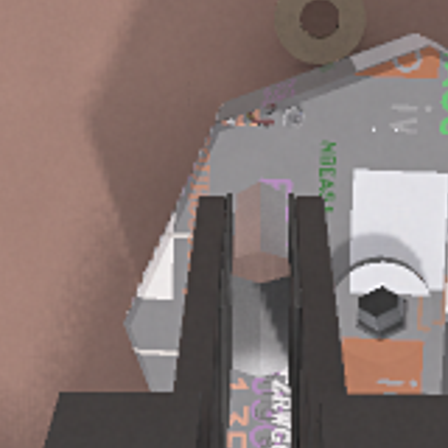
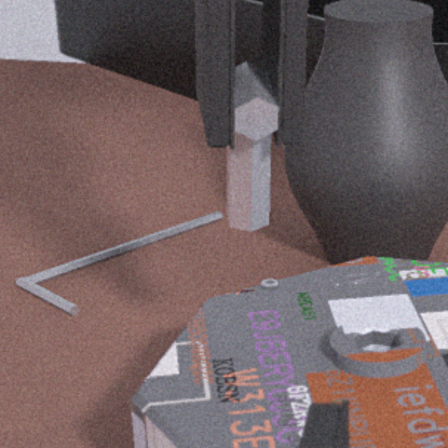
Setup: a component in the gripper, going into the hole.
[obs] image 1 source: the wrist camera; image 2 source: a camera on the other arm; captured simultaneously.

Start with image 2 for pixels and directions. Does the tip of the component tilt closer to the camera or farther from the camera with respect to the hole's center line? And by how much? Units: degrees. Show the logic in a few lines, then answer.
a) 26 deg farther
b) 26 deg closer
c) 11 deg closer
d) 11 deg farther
If it were straight, the component would be seen about 68° from end-on
It's seen about 57° from end-on
Its back end leans 68 - 57 = 11° closer to the camera, so its tip points farther from the camera
=> d
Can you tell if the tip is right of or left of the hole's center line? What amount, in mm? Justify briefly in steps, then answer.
Tip at (248,221), hole at (378,339)
Gap along the axis ≈ 18.0 mm
Pushed straight in, it lands at (251,297)
Its miss has a component of 125.8 px left
Scale that way ≈ 4.7 px/mm
Offset = 125.8 / 4.7 = 26.8 mm
=> Left, 26.8 mm
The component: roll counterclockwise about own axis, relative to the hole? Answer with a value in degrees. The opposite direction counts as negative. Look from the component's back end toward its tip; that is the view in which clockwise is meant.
+2
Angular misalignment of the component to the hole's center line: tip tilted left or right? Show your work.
Tip at (248,221)
30 mm back along its center line: (249,96)
If it were straight, that would be at (242,86)
The difference has a component of 8.0 px right
At about 4.97 px/mm, that's 8.0 / 4.97 = 1.6 mm
Its back end leans asin(1.6 / 30) = 3° that way, so its tip points left
=> Left
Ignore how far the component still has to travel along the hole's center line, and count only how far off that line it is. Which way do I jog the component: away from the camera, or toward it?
toward
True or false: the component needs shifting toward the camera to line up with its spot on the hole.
True
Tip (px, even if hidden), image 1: (260,205)
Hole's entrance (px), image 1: (381,312)
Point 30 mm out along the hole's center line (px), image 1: (396,376)
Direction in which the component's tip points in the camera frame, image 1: [0.01, -0.31, 0.95]
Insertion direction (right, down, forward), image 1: [0.03, -0.12, 0.99]
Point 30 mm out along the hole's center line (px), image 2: (378,204)
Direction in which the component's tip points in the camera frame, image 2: [-0.09, 0.83, 0.56]
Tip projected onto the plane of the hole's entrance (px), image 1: (263,181)
